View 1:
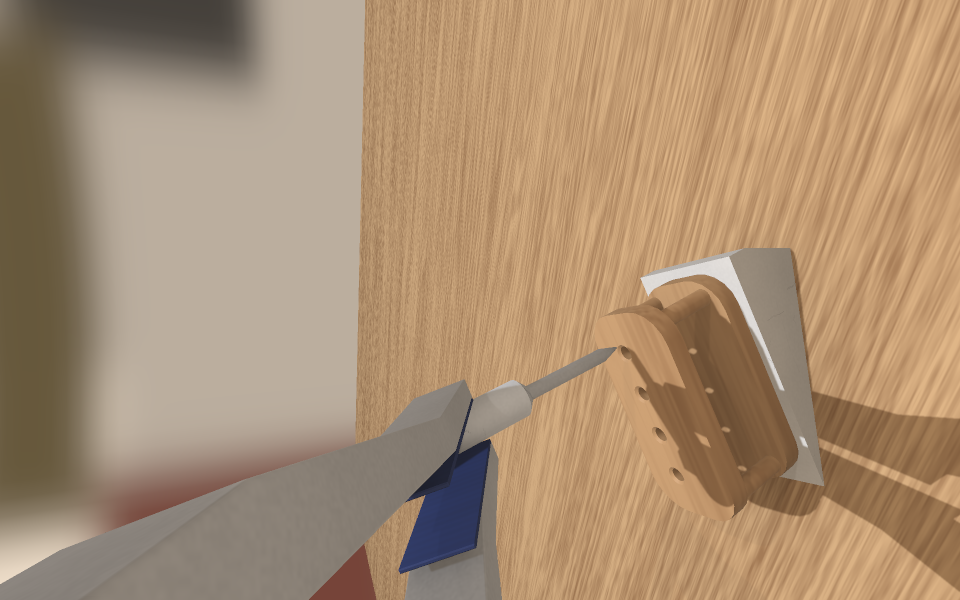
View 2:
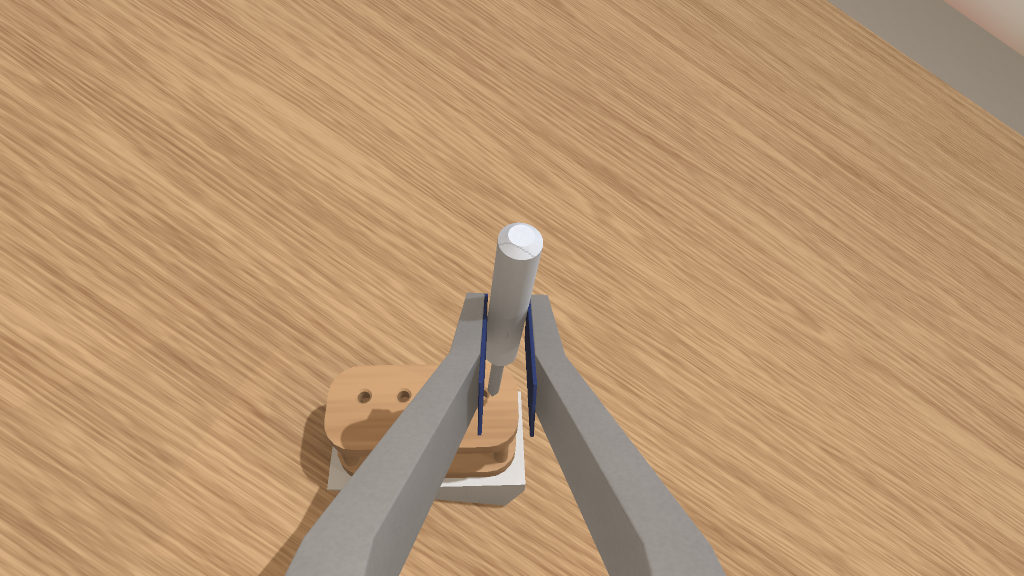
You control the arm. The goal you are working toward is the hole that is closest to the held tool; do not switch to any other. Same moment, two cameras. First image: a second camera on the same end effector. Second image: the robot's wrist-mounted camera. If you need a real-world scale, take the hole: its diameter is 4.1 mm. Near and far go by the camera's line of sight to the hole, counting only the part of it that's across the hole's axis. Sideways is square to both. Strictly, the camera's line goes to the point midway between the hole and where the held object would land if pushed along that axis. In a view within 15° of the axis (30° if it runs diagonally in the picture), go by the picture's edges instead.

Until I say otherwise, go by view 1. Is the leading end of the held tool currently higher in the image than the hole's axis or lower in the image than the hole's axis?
Higher
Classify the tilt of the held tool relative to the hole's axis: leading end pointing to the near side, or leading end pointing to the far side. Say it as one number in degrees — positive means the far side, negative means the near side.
5
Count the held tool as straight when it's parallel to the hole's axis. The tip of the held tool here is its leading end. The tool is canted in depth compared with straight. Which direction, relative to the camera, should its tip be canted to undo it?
Toward the camera
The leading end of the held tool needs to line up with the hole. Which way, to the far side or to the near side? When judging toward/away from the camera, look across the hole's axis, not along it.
Far side
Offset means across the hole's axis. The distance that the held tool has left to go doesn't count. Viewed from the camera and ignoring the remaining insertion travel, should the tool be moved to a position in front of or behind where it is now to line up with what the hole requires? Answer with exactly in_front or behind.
behind
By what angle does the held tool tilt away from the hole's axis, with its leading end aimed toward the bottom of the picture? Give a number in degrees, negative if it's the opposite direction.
2
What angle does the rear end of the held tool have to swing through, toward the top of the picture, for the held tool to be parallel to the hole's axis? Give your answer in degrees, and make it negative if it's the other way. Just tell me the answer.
-2
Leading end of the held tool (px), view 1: x=616, y=347
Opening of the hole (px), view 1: x=624, y=353
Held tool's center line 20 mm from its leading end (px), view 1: x=561, y=376
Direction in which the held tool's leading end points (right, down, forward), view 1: [0.83, -0.32, 0.46]
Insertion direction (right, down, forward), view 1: [0.84, -0.39, 0.39]
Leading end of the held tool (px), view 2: x=492, y=395
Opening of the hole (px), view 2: x=481, y=394
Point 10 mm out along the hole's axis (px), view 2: x=481, y=379
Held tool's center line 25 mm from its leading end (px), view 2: x=498, y=363
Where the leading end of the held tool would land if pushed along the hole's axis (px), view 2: x=492, y=400
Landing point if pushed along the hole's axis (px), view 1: x=624, y=342
